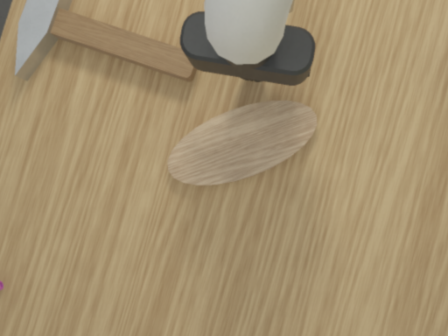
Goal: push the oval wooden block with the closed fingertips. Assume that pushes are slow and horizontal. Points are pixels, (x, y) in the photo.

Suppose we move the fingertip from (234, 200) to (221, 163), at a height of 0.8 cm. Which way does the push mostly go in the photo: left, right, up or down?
up

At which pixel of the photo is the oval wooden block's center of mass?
(242, 143)

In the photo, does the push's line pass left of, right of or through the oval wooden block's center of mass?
Left of it

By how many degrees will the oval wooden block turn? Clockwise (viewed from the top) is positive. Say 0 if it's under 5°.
18
